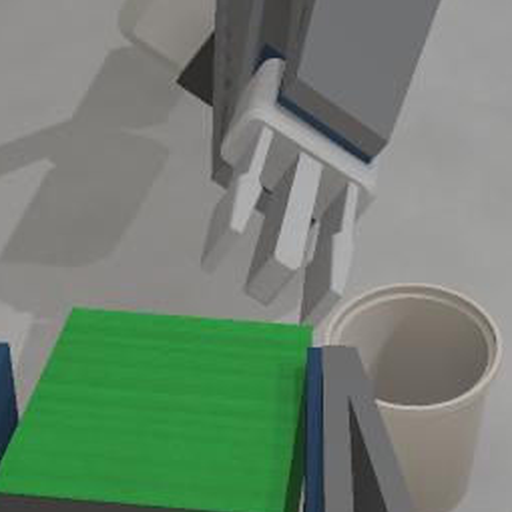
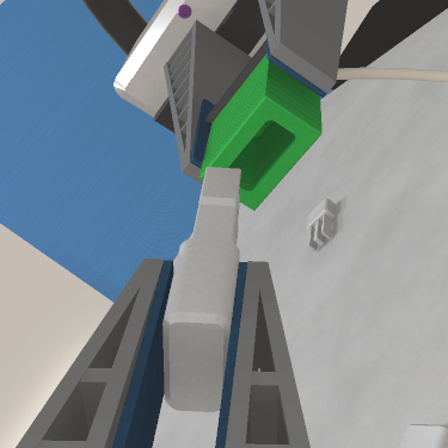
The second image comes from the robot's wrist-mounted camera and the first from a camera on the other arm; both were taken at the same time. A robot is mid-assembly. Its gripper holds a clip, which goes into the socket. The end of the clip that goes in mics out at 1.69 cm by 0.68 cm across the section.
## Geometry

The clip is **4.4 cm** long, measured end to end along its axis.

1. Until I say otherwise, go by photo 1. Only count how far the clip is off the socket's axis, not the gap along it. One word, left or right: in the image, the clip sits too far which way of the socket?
right
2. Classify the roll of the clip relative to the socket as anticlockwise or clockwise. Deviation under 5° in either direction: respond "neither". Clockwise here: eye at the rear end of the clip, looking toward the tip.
anticlockwise
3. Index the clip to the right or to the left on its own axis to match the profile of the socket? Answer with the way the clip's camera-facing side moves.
left
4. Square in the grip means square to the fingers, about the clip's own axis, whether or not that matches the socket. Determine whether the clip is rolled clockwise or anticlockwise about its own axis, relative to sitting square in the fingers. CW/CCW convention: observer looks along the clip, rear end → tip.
clockwise
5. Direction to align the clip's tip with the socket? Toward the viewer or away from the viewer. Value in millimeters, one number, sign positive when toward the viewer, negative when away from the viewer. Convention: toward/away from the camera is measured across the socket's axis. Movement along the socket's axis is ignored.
-4.9
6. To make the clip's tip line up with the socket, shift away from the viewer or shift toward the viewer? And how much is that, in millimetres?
4.9 mm away
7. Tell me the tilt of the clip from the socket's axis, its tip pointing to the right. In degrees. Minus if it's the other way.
-1
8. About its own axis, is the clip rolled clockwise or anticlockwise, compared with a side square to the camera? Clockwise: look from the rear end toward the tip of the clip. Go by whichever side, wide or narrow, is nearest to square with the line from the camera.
anticlockwise
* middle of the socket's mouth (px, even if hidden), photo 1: (194, 370)
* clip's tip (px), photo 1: (270, 282)
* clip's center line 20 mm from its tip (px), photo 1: (293, 194)
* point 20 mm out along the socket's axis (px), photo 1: (225, 263)
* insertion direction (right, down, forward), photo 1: [-0.09, 0.48, -0.87]
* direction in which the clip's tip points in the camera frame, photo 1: [-0.10, 0.46, -0.88]
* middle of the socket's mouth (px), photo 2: (259, 156)
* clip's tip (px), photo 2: (222, 199)
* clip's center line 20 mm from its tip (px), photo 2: (212, 264)
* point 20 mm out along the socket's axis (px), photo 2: (253, 209)
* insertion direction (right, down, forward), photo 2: [-0.01, -0.49, 0.87]
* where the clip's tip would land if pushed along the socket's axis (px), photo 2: (228, 168)
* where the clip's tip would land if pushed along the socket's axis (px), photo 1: (255, 348)
